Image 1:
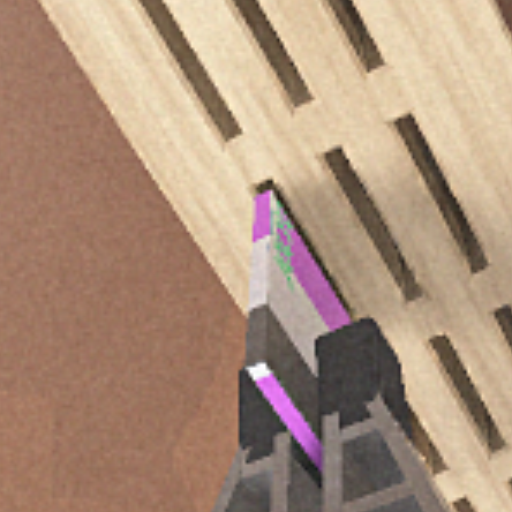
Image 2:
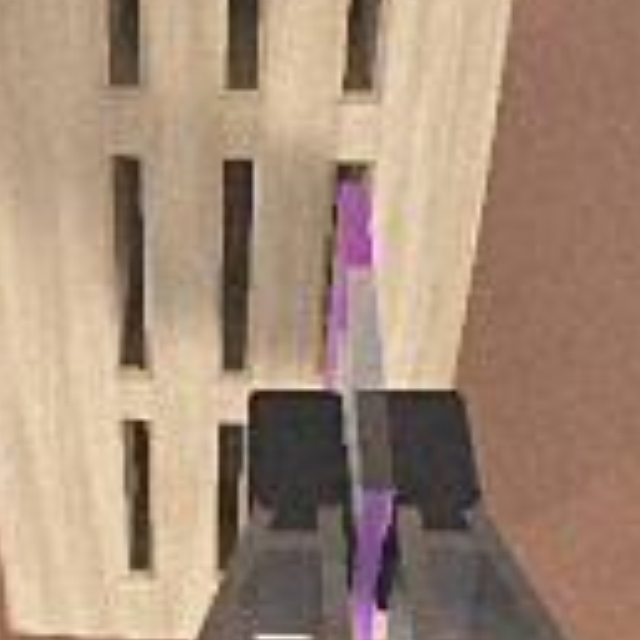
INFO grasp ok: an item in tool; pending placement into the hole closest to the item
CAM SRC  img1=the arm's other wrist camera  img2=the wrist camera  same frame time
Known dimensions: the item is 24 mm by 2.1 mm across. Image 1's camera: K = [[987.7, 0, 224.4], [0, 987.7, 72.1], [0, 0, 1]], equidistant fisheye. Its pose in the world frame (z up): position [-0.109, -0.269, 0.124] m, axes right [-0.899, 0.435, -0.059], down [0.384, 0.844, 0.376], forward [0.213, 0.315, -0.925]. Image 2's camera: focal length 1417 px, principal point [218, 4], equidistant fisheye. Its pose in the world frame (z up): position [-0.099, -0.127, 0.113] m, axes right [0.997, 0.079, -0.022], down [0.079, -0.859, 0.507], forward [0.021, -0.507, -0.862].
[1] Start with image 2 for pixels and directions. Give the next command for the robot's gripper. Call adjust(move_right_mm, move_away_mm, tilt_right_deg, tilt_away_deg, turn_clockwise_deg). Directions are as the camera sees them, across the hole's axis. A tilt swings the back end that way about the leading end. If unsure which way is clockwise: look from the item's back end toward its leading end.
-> adjust(0.1, -0.1, 0, 0, 0)
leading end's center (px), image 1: [309, 268]
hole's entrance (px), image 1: [309, 261]
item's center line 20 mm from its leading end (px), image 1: [312, 371]
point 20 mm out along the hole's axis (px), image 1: [311, 362]
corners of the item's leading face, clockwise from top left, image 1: [255, 196], [270, 188], [359, 333], [344, 339]
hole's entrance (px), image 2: [342, 279]
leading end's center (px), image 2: [342, 293]
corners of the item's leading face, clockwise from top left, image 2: [339, 181], [365, 182], [344, 391], [321, 391]
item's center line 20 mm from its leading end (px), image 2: [353, 471]
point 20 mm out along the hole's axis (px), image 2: [354, 453]
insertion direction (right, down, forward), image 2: [0.02, -0.51, 0.86]
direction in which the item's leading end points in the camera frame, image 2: [0.02, -0.51, 0.86]
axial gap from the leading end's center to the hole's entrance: 1.7 mm
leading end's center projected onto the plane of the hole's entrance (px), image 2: [341, 280]
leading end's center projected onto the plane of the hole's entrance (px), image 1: [309, 260]
